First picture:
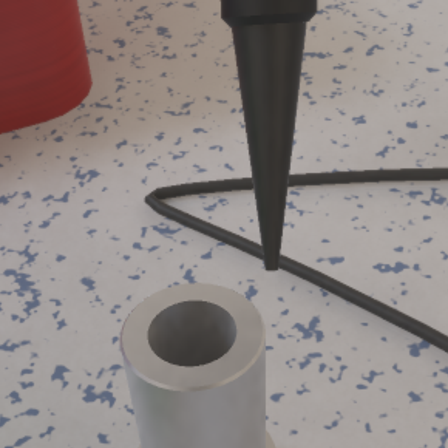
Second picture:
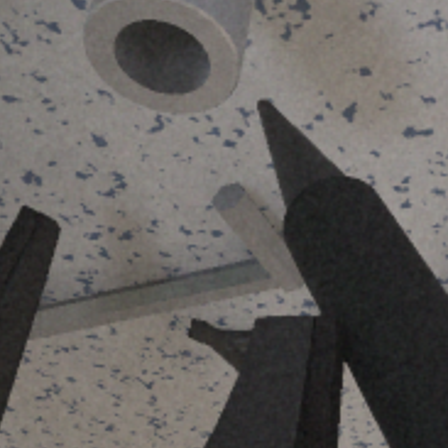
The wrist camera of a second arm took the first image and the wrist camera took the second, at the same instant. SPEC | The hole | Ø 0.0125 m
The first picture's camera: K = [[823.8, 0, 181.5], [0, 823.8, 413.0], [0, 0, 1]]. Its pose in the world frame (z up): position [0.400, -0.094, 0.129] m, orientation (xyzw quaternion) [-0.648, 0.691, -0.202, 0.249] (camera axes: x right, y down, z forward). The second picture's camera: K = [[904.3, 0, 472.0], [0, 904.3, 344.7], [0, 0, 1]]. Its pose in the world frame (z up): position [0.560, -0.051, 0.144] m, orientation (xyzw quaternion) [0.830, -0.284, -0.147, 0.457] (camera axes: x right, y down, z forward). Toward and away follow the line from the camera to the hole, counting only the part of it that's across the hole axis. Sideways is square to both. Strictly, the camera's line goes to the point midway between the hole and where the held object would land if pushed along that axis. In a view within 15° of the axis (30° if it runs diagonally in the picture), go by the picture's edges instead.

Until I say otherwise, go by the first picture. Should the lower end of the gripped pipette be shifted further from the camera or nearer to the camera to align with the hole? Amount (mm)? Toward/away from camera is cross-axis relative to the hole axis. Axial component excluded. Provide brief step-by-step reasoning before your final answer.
The first picture: tip at (271, 269), hole at (192, 332)
The second picture: tip at (263, 105), hole at (162, 58)
Let g be the gap along the axis, d the offset away from the first picture's camera, and s the offset to the right in the first picture
s ≈ 11.5 mm
In the first picture it looks 7.6 mm out along the axis: 0.68 g + 0.73 d - 0.05 s = 7.6
In the second picture it looks 1.5 mm out along the axis: 0.68 g - 0.64 d + 0.35 s = 1.5
Solving: g = 3.6 mm, d = 7.8 mm
=> 7.8 mm nearer
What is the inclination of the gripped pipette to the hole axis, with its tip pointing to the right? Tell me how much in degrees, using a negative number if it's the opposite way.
-1
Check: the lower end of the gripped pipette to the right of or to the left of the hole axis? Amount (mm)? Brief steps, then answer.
Tip at (271, 269), hole at (192, 332)
Gap along the axis ≈ 3.7 mm
Pushed straight in, it lands at (271, 288)
Its miss has a component of 81.6 px to the right
Scale that way ≈ 7.08 px/mm
Offset = 81.6 / 7.08 = 11.5 mm
=> 11.5 mm right
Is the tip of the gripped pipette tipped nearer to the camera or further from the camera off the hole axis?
Nearer
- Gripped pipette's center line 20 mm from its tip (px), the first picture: (270, 118)
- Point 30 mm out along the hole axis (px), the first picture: (172, 147)
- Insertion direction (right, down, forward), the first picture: [0.08, 0.60, 0.79]
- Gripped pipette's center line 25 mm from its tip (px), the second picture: (316, 192)
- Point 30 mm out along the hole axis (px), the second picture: (118, 231)
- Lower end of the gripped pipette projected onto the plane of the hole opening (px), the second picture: (266, 86)
